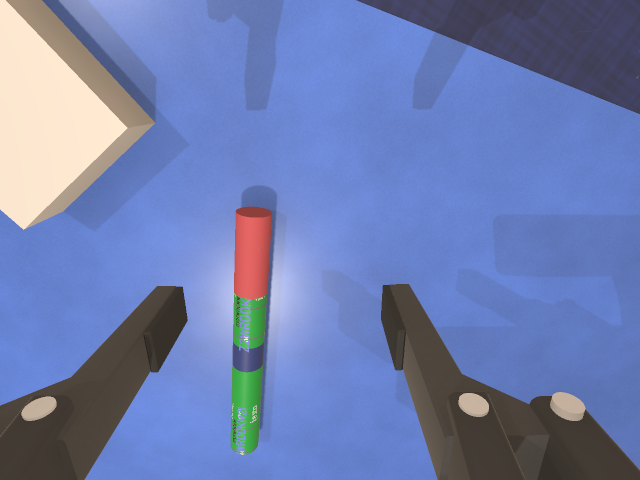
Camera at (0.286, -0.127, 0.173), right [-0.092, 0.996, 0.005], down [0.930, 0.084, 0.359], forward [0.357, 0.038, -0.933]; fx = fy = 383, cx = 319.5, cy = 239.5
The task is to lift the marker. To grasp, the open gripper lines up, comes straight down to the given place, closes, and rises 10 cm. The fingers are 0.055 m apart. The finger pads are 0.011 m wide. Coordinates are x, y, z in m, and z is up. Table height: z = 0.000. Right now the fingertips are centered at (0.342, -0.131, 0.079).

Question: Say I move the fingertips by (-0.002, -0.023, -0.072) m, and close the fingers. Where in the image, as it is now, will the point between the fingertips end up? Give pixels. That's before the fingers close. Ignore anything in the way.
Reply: (246, 213)

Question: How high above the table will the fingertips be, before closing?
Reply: 0.007 m

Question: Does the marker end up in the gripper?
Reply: Yes.

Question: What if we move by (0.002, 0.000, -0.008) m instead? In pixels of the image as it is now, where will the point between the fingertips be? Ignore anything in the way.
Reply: (286, 293)

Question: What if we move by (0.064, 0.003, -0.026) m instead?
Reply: (288, 408)

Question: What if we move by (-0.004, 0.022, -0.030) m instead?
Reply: (354, 254)

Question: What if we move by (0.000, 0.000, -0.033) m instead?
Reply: (291, 256)

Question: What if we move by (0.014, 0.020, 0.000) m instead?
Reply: (346, 349)

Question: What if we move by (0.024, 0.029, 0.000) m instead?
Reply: (375, 378)

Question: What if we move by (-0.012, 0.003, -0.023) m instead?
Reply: (301, 233)

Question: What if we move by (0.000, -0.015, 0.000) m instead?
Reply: (229, 298)
